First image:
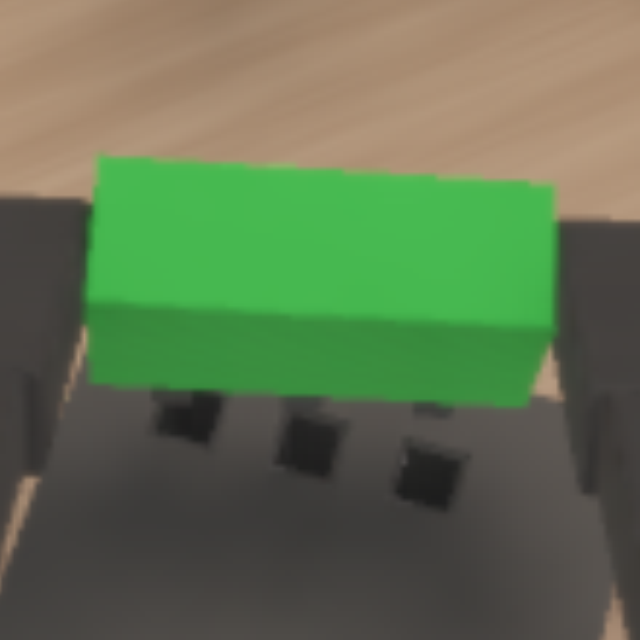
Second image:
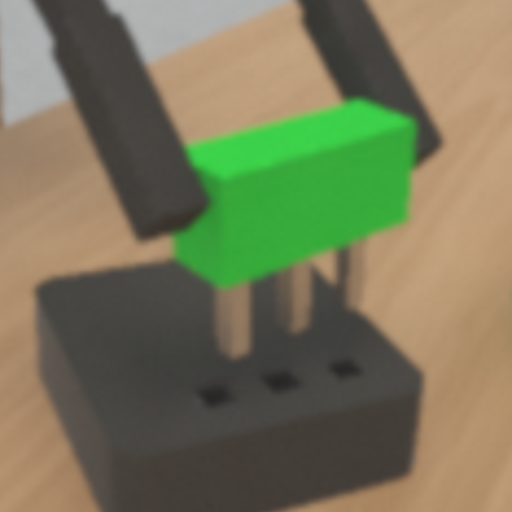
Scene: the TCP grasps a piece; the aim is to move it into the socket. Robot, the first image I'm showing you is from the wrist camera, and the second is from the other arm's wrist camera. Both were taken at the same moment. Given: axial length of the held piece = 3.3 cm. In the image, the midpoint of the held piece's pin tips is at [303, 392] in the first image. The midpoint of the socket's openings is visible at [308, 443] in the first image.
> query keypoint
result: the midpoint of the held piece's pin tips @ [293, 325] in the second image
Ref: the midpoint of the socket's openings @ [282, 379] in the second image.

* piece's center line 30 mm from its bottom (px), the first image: [323, 256]
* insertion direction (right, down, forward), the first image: [-0.05, 0.45, 0.89]
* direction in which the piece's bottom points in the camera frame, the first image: [-0.10, 0.43, 0.90]
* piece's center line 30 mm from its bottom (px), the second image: [296, 153]
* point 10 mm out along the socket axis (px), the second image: [286, 327]
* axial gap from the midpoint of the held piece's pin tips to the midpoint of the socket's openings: 10.7 mm
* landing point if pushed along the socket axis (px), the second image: [289, 380]
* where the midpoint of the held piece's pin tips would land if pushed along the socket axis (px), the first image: [302, 433]

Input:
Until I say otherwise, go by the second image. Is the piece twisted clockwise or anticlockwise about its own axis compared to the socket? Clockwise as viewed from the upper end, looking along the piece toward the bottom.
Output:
anticlockwise

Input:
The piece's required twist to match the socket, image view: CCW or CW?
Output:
CW

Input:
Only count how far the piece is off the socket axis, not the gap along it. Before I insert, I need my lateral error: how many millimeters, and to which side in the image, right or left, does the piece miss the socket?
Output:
1.2 mm, right

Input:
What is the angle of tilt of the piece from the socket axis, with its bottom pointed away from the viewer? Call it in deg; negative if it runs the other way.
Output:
1
